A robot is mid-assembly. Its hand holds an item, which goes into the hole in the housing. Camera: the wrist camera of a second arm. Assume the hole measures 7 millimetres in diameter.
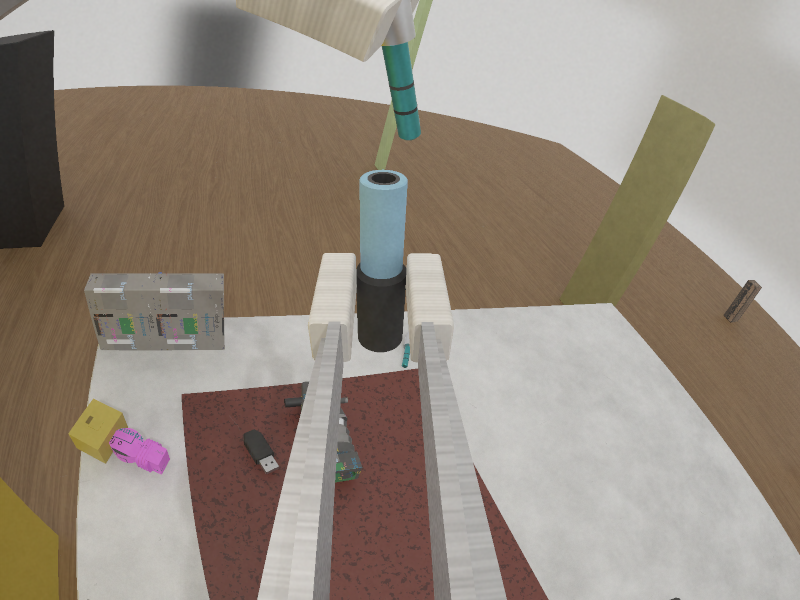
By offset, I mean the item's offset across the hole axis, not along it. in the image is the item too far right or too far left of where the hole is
too far right
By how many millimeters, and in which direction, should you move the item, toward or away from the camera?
3 mm toward the camera
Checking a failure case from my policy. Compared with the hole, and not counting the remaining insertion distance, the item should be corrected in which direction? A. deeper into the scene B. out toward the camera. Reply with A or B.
B
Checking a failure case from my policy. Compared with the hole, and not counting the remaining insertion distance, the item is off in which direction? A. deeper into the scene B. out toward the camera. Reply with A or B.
A
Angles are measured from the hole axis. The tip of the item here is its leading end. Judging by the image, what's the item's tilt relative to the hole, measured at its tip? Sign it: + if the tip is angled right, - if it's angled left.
11°
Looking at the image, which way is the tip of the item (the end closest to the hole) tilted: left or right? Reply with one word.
right
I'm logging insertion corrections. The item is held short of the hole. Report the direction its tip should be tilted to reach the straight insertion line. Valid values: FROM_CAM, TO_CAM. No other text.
TO_CAM
